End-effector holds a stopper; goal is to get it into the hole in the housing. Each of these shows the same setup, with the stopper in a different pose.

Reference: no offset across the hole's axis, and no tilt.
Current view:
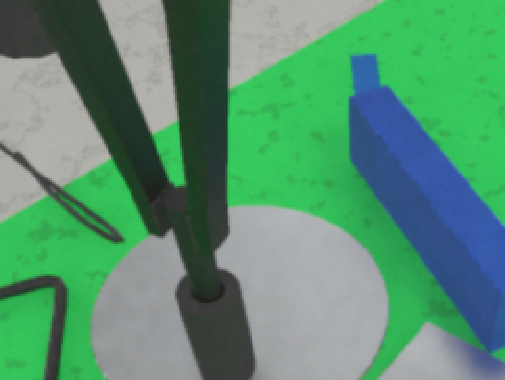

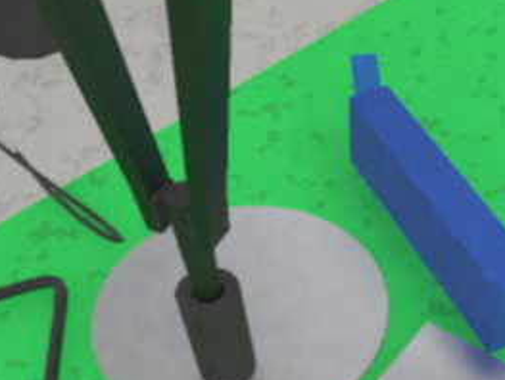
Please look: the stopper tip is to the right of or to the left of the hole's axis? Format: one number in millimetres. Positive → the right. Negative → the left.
0.0

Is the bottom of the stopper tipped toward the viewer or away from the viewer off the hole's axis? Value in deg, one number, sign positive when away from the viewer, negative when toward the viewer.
0

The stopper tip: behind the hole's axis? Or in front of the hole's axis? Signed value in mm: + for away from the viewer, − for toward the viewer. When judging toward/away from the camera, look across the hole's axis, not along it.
0.0

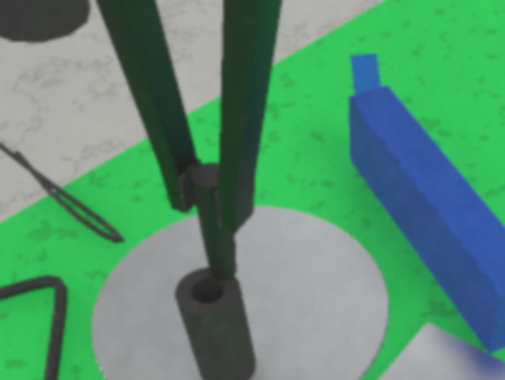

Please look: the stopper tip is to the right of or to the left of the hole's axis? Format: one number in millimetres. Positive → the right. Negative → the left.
7.6

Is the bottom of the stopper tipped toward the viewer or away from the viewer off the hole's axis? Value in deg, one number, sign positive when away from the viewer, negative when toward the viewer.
0

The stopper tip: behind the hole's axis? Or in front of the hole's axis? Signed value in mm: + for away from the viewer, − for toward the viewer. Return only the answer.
6.5

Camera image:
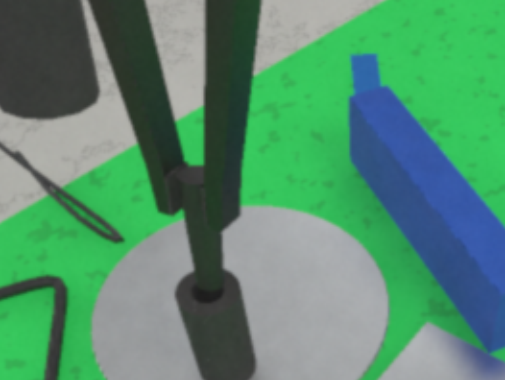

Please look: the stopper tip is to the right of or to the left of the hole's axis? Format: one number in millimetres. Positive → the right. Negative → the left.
1.9

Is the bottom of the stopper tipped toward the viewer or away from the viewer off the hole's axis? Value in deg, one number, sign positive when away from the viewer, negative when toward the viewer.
-9

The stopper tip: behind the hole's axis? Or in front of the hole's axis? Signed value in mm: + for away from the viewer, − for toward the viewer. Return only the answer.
1.2

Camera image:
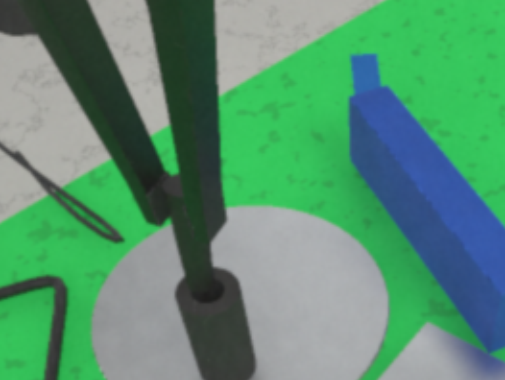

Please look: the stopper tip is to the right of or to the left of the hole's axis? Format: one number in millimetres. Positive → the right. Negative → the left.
-1.8

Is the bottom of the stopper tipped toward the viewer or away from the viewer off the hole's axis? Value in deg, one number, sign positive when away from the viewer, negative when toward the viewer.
-3

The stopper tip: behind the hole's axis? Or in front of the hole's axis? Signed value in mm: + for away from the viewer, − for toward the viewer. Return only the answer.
4.0

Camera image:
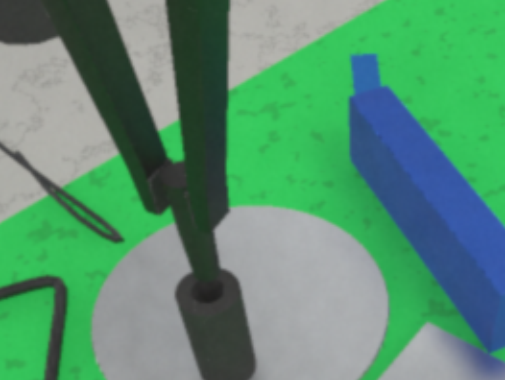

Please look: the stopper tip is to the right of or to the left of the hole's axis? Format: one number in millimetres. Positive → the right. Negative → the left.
1.5

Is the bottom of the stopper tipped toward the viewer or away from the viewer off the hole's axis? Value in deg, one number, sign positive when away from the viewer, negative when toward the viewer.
0

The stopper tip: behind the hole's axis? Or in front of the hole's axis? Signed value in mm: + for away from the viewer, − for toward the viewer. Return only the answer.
1.1

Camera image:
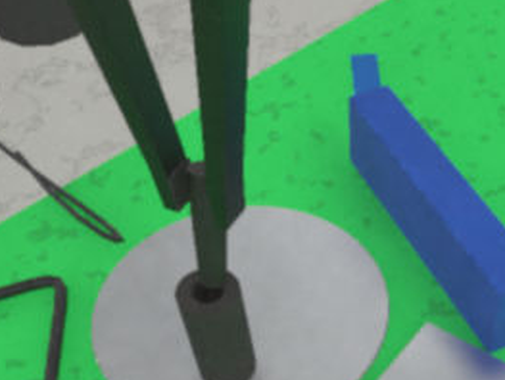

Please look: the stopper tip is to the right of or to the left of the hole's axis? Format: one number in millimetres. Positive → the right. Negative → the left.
3.0

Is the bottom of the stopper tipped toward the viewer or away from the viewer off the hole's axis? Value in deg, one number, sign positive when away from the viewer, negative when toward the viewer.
-14

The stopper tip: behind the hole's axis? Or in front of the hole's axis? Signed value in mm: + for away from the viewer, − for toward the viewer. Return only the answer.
2.2
